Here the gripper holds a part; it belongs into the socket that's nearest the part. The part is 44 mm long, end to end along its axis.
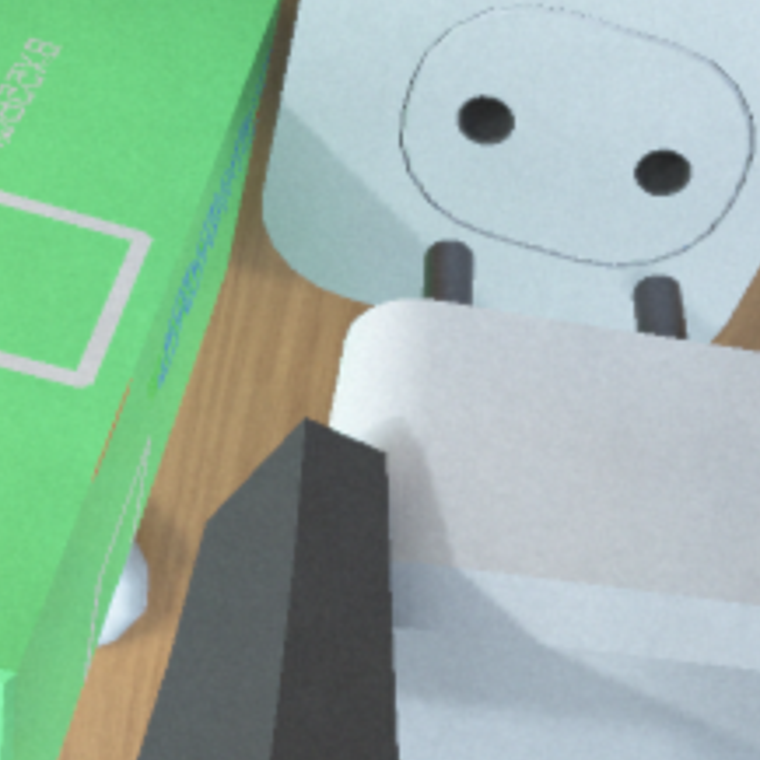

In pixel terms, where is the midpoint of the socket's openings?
(575, 147)
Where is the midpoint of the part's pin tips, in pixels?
(554, 271)
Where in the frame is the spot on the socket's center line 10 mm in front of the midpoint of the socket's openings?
(570, 208)
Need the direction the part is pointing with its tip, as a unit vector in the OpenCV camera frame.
[0.00, -0.76, 0.65]
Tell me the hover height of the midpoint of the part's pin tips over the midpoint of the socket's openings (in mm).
22.3 mm
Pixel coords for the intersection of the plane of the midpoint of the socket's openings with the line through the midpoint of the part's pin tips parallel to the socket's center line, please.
(567, 126)
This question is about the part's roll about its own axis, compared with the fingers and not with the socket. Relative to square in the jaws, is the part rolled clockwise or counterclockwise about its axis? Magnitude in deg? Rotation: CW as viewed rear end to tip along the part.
Counterclockwise, 23.7 deg
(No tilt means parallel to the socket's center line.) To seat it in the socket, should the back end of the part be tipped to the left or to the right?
left
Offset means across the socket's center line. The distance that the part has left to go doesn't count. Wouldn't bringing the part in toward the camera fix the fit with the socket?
No
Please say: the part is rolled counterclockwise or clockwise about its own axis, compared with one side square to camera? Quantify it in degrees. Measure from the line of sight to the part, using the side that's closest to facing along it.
Clockwise, 16.3 deg
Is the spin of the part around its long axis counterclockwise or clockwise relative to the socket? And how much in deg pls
Counterclockwise, 3.4 deg
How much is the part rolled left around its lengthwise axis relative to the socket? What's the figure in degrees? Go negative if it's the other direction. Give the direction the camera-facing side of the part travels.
3.4
